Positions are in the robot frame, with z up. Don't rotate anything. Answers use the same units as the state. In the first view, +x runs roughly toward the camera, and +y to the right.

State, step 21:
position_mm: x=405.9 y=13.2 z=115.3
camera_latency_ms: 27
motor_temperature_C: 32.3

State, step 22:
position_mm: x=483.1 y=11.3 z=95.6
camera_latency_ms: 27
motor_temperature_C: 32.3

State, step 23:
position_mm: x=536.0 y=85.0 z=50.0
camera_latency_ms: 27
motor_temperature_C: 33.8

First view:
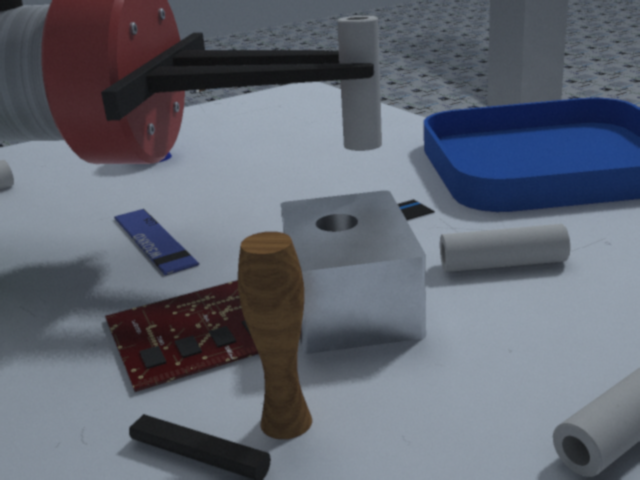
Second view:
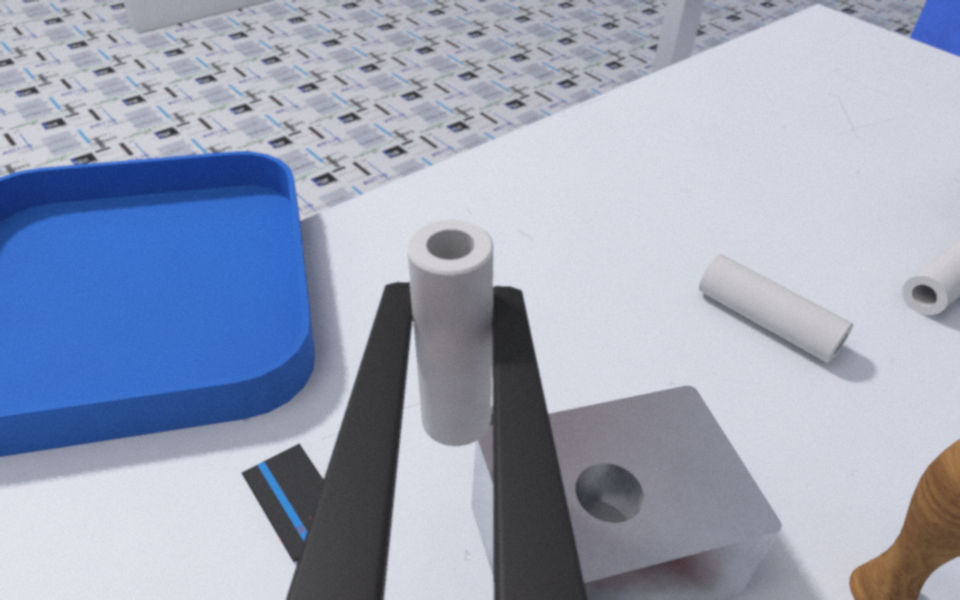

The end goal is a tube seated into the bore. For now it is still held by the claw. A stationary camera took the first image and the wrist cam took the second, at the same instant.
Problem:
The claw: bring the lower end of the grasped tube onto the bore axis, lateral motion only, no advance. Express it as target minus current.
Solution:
x=38.4 y=-14.1 z=0.0
